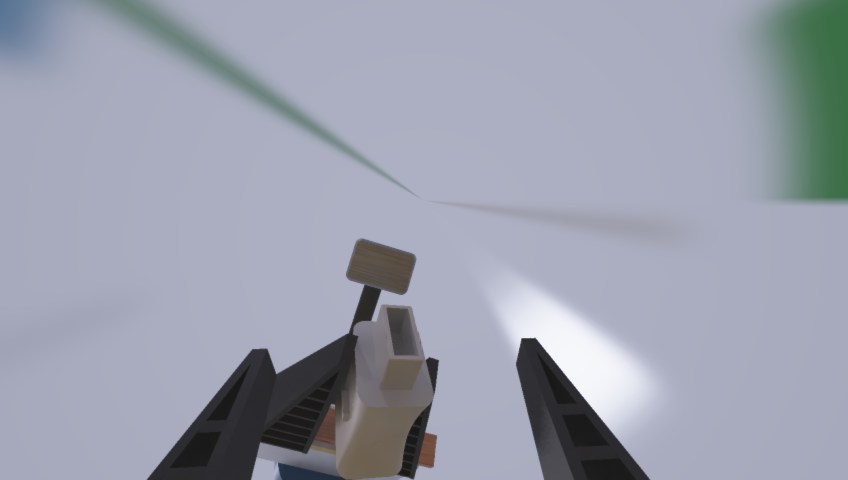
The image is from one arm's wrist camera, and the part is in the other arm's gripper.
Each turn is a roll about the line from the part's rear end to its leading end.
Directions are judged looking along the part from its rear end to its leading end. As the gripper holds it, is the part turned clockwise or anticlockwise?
clockwise
